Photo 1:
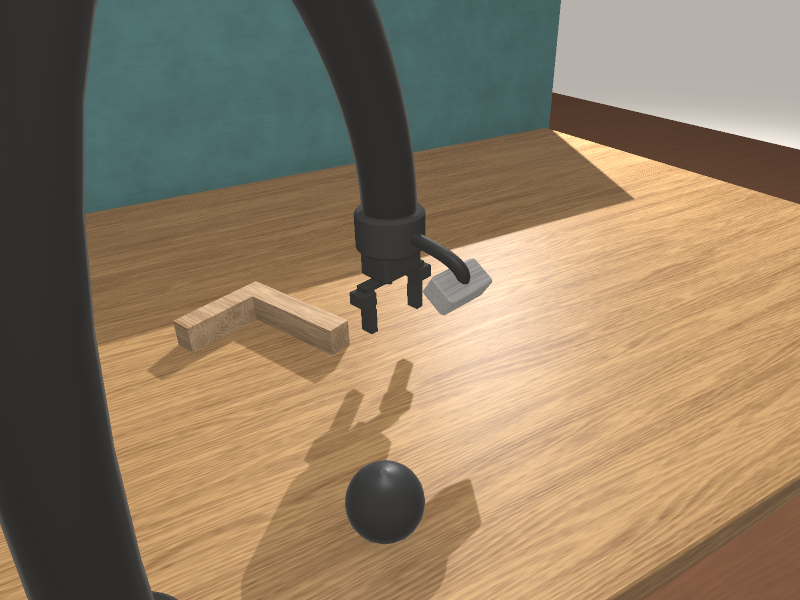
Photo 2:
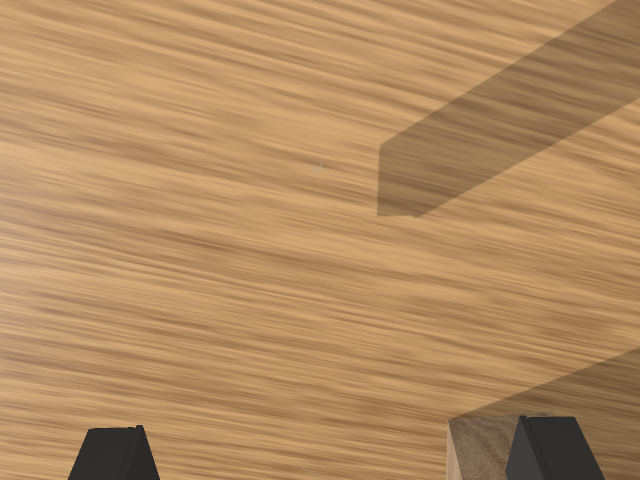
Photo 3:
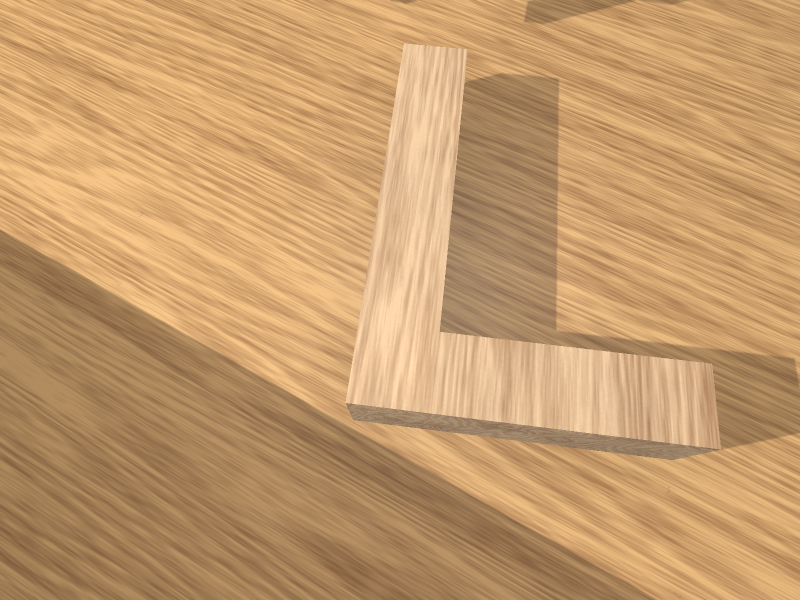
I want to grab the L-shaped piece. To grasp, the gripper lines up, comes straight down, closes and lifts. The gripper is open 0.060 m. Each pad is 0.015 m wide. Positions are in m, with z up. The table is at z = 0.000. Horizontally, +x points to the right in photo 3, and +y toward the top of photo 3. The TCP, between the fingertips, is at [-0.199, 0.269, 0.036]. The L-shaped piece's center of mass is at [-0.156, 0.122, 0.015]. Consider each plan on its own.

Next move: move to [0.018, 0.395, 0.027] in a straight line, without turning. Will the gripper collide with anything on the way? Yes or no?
Yes

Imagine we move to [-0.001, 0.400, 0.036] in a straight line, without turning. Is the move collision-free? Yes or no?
No

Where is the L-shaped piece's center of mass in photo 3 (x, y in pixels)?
[463, 280]

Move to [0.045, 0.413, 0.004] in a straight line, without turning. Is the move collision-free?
No.

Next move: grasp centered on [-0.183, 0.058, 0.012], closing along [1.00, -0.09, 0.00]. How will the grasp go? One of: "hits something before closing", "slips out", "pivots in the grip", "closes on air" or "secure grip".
closes on air

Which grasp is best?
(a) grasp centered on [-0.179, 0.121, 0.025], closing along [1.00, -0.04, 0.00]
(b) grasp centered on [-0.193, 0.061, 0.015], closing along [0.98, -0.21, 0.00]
(a)

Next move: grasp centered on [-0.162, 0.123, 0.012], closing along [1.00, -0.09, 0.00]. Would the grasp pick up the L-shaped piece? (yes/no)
yes

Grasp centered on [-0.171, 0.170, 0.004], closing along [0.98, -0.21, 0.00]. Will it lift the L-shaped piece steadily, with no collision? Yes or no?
Yes

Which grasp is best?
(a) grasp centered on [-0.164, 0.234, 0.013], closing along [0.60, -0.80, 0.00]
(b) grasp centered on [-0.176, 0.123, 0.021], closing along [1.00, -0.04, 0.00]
(b)

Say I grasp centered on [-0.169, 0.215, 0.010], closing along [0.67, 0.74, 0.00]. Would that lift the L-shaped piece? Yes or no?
No

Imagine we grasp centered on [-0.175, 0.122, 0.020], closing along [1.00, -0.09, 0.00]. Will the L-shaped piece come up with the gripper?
Yes.

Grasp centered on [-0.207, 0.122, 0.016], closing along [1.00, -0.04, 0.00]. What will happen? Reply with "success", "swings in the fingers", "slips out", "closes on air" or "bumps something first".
bumps something first
